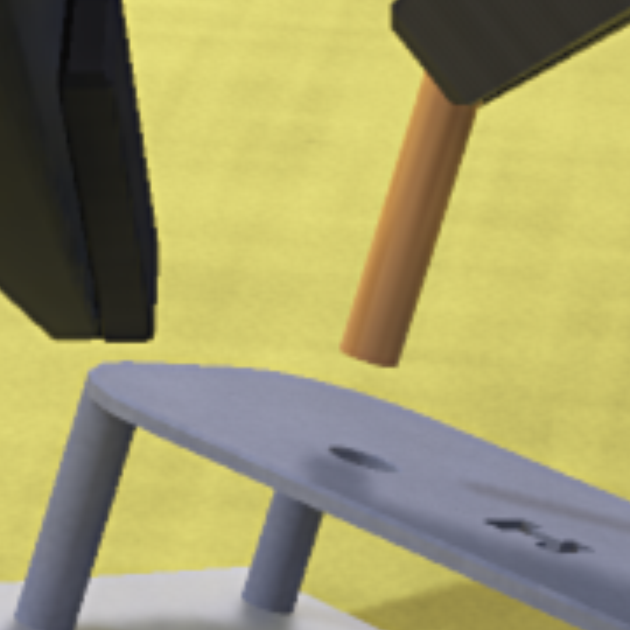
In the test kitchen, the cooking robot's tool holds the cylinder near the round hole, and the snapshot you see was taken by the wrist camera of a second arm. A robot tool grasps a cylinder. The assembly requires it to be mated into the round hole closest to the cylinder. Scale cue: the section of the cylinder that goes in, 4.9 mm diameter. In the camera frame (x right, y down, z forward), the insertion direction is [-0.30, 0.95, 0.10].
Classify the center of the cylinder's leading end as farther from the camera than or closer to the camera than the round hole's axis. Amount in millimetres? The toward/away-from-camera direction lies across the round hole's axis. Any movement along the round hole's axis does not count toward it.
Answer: closer, 1.0 mm
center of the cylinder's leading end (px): x=368, y=357
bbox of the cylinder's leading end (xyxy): [338, 346, 398, 368]
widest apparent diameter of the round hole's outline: 73 px
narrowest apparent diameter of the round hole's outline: 13 px
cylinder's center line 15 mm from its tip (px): x=424, y=176
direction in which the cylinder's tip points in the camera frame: [-0.29, 0.94, 0.15]
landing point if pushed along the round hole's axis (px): x=338, y=453
